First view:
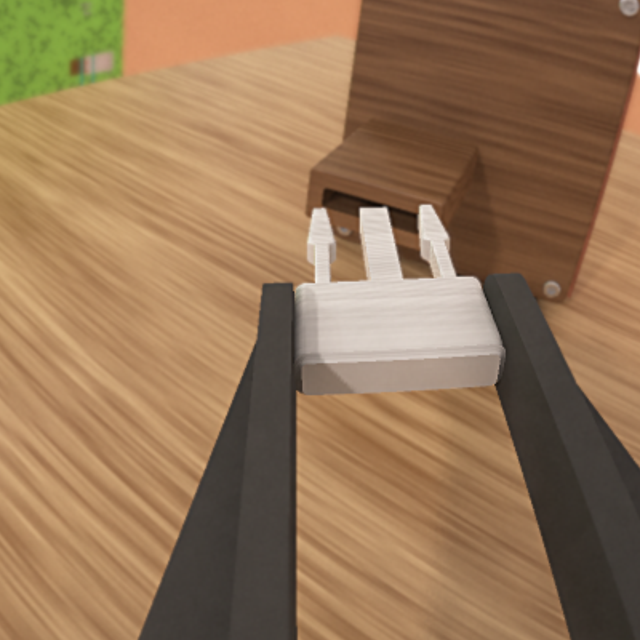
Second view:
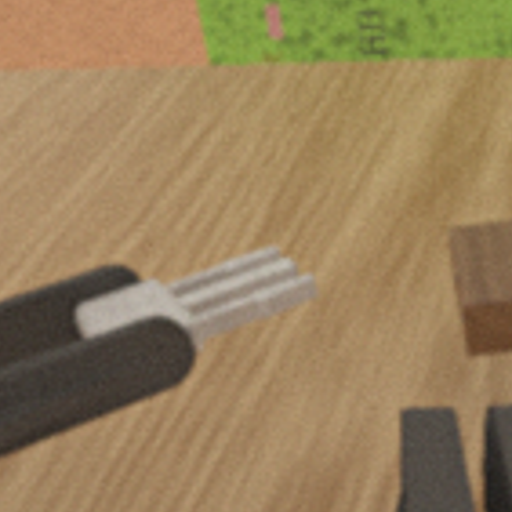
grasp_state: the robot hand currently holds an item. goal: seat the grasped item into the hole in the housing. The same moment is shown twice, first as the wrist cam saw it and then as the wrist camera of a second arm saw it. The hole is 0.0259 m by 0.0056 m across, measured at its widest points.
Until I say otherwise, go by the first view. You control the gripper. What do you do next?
Tilt the item's rear end 24 degrees to the left and 3 degrees toward the top of the picture, pivoting on its tip. Turn it 8 degrees clockwise, as seen from its rear end. Move the item 12 mm to the left and 15 mm toward the bottom of the picture. Then slide it straight in.
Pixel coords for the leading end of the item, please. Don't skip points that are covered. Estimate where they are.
(372, 217)
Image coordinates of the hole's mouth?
(370, 210)
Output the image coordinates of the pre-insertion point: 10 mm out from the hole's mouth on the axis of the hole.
(357, 227)
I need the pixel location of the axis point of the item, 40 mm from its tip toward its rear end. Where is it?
(397, 352)
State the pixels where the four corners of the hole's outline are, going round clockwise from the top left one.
(323, 186), (423, 215), (419, 235), (321, 206)
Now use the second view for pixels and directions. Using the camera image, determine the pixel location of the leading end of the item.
(295, 270)
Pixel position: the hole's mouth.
(456, 290)
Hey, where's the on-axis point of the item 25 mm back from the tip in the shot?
(186, 311)
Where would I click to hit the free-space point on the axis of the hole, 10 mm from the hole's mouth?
(412, 295)
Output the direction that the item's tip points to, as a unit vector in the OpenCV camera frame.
[0.89, -0.34, 0.29]
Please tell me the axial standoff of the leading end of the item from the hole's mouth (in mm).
34 mm
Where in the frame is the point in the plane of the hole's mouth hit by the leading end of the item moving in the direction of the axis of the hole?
(454, 250)
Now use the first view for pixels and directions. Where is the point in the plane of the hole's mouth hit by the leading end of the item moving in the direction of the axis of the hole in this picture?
(419, 160)
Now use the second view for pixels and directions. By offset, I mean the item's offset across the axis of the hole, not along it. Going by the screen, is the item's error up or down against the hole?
The error is up on the screen.
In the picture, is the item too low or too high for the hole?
It's too high in the picture.
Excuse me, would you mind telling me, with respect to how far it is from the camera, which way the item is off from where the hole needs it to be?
Too near the camera
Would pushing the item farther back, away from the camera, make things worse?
No
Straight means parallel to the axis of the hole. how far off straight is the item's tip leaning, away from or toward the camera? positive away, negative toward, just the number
+21°
